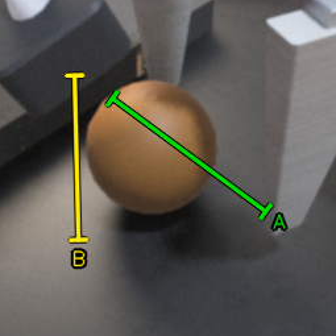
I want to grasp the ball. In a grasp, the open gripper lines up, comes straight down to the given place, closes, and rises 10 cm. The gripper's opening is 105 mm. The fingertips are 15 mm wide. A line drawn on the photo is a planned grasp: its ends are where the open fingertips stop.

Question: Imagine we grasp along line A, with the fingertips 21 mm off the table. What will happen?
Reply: It's held firmly, and lifts cleanly.
